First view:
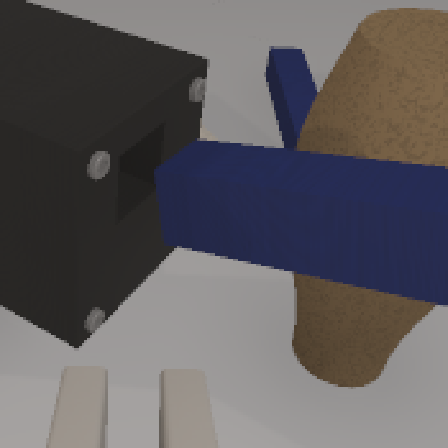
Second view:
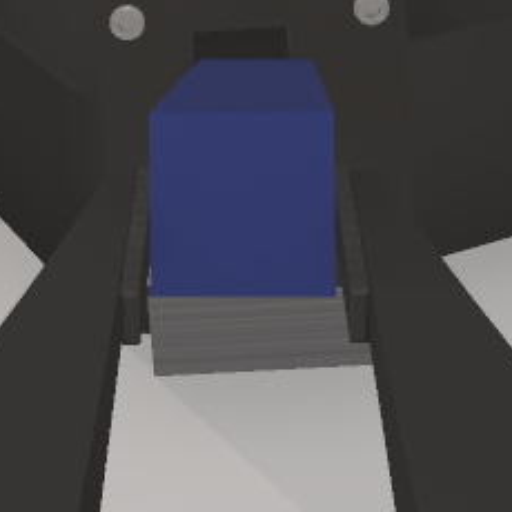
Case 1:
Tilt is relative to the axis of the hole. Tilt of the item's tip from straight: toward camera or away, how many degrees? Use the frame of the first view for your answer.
Away, 10°

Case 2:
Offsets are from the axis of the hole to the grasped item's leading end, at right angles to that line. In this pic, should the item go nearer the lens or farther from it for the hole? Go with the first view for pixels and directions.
Nearer

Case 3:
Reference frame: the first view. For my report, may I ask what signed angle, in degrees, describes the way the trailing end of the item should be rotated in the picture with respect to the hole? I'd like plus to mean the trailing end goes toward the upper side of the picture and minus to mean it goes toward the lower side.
-11°

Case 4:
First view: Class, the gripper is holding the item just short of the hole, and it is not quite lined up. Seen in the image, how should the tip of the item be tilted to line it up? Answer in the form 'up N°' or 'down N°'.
up 11°

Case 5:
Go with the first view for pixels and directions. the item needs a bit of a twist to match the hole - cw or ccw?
ccw
